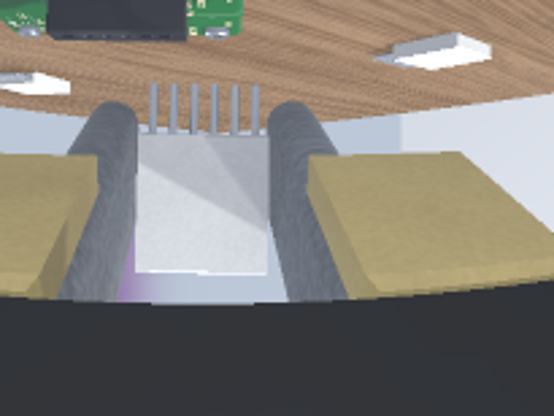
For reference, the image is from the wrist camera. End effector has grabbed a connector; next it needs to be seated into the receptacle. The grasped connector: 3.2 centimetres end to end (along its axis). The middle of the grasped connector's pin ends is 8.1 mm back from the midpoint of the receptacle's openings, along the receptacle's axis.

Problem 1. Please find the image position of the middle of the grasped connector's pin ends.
(204, 84)

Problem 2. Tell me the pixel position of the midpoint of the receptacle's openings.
(116, 36)

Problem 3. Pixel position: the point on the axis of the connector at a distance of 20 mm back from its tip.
(202, 200)

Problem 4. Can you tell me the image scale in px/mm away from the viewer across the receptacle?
1.5

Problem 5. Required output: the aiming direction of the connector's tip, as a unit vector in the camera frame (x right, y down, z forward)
[0.02, -0.98, 0.22]

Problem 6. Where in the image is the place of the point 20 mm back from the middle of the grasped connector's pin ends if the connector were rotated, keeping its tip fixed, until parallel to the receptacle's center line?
(202, 200)

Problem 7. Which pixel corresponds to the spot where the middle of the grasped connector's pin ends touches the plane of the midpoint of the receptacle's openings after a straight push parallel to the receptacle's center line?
(205, 39)
